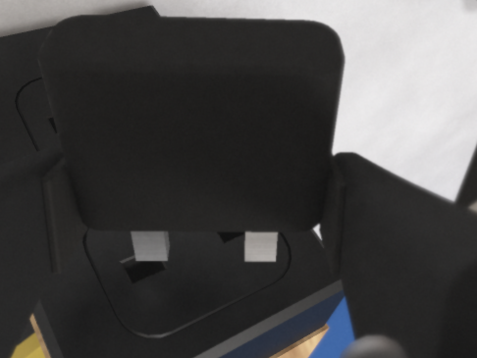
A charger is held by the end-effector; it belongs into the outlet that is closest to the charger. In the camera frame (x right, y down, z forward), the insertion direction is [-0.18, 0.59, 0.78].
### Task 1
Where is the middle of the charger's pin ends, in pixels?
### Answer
(206,255)

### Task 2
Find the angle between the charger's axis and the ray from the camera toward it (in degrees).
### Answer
40.5 degrees

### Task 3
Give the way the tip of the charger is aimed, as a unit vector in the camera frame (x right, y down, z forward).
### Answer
[-0.04, 0.75, 0.66]

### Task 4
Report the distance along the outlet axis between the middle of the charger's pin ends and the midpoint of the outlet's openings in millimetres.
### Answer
6.4 mm

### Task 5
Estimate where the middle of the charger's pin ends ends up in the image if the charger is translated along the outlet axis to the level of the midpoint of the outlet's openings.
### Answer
(204,269)

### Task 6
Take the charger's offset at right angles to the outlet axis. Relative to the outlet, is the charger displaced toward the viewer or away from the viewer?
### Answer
Toward the viewer

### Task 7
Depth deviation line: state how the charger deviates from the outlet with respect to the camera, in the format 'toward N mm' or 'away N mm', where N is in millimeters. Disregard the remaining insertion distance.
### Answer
toward 5.4 mm

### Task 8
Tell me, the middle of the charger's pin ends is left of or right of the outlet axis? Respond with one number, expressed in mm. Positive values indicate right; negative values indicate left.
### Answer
3.9

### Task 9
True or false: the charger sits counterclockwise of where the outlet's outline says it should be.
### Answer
False.

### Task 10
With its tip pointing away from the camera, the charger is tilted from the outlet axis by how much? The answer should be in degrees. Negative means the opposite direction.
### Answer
-11.2

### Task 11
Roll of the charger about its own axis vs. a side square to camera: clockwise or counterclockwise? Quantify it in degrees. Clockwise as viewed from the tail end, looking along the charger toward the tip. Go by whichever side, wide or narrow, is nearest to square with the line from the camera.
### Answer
Clockwise, 5.8 degrees

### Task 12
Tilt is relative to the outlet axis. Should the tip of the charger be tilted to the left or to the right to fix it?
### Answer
The tip should be tilted to the left.
